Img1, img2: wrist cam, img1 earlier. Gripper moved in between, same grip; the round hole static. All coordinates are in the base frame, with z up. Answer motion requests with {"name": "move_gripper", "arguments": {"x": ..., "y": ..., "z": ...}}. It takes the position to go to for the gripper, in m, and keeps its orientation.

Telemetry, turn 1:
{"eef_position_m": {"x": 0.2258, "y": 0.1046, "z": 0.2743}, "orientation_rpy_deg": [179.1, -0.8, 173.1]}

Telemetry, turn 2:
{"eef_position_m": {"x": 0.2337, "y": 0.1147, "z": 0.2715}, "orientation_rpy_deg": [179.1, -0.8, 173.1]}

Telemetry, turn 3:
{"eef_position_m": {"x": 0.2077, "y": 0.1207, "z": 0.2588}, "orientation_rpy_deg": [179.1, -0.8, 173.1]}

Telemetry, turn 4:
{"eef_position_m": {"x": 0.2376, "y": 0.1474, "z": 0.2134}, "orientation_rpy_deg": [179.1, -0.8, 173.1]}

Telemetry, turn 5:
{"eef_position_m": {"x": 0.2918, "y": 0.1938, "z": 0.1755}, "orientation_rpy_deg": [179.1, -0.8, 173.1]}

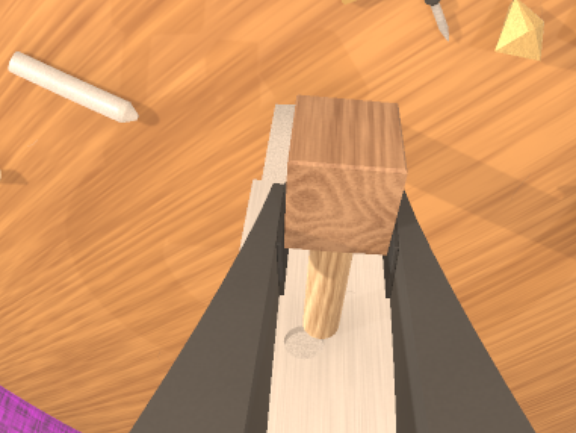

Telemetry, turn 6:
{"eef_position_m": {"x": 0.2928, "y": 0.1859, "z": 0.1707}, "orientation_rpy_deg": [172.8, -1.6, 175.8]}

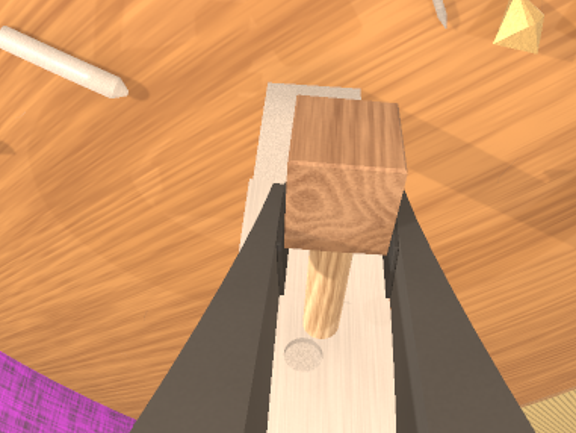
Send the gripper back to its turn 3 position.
{"name": "move_gripper", "arguments": {"x": 0.2077, "y": 0.1207, "z": 0.2588}}
